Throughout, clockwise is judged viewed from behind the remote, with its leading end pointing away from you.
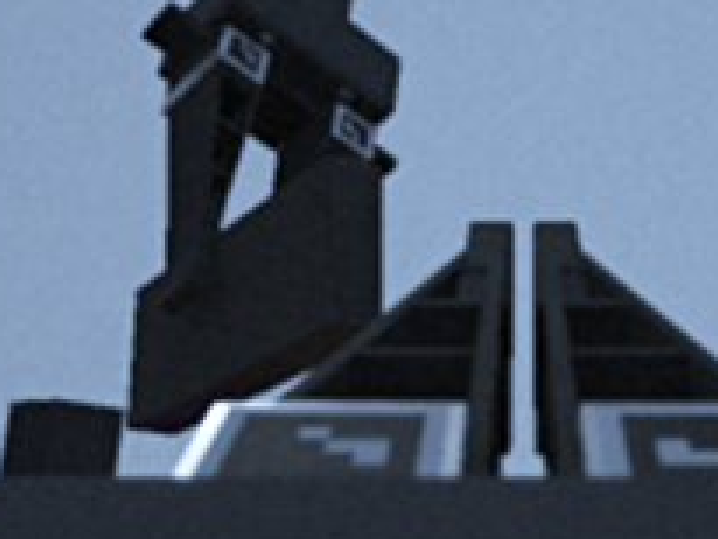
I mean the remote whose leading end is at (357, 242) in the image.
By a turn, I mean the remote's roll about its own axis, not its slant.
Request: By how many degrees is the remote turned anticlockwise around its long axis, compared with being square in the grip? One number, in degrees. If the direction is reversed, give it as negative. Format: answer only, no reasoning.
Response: -18
